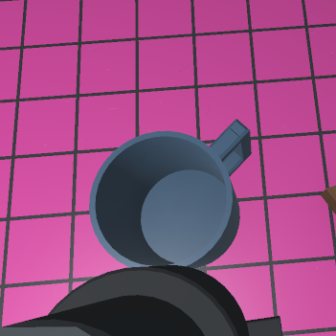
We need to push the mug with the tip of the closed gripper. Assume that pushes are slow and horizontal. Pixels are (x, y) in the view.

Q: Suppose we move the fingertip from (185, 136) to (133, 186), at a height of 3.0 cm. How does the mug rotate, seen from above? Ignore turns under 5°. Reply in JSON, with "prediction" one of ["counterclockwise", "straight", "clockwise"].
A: {"prediction": "counterclockwise"}
